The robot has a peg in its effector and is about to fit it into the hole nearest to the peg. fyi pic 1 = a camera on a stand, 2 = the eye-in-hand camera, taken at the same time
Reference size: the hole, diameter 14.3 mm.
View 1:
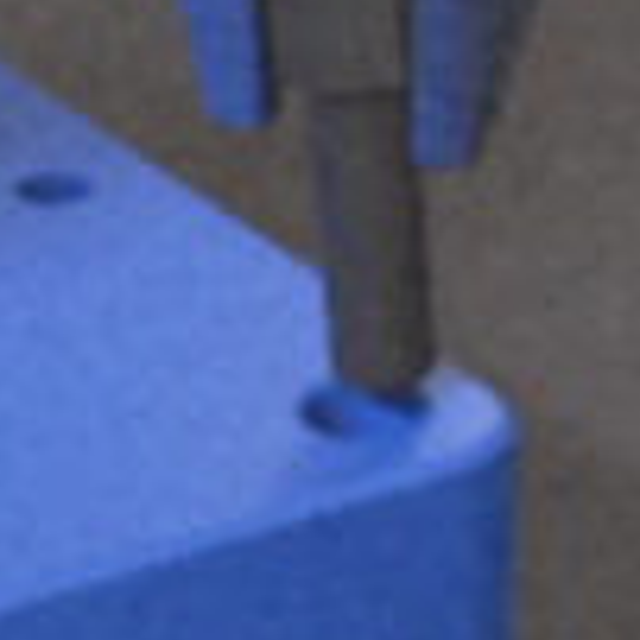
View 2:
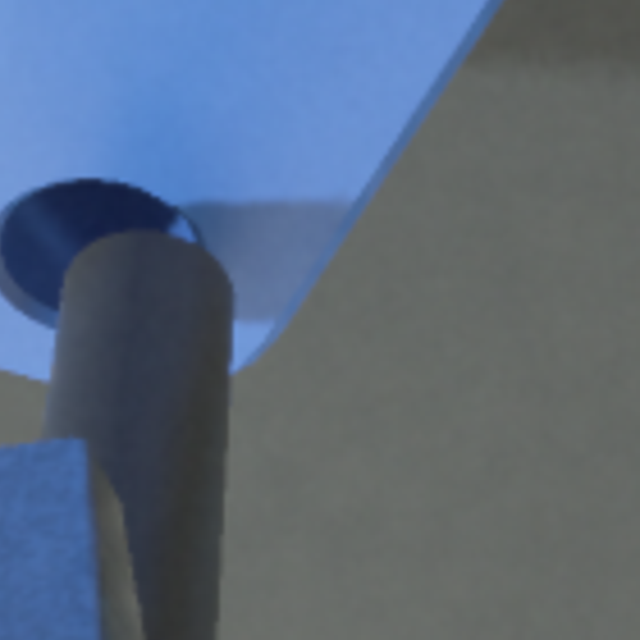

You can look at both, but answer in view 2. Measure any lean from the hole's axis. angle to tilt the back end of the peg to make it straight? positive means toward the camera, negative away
-5°
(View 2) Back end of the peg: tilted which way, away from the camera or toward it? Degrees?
Toward the camera, 5°
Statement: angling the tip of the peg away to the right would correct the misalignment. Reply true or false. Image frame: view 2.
false
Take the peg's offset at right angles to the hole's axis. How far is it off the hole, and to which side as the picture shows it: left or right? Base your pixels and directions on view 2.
3.8 mm to the right
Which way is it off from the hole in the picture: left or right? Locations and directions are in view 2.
Right
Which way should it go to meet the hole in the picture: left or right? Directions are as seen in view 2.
Left
